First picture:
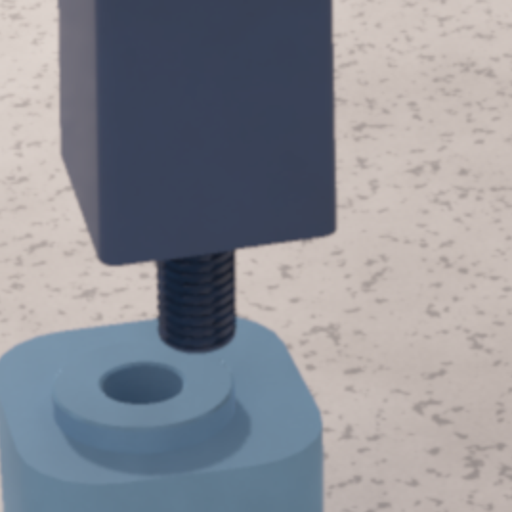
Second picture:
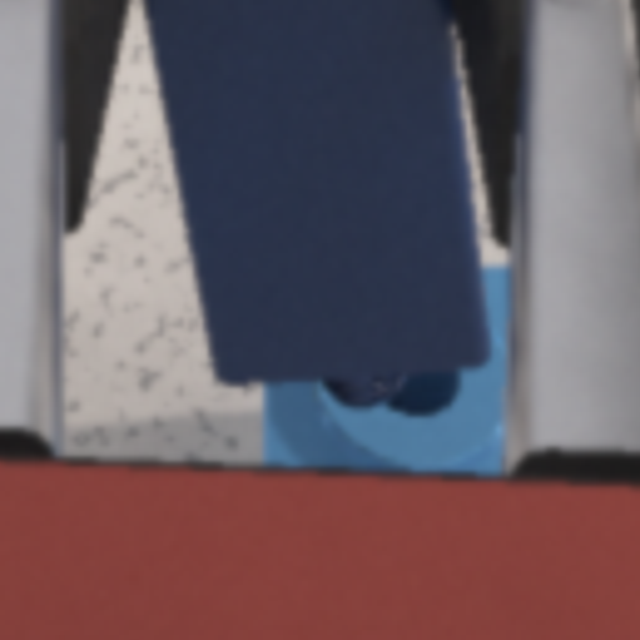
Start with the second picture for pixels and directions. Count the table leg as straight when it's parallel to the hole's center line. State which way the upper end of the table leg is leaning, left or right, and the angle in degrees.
Left, 7 degrees
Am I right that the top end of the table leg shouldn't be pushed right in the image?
No
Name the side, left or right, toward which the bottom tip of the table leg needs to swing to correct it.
left
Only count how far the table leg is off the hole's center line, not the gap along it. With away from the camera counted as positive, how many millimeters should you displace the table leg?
6.8 mm
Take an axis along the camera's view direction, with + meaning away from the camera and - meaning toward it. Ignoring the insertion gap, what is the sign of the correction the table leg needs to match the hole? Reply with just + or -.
+
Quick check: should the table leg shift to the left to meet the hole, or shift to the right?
It should shift to the right.
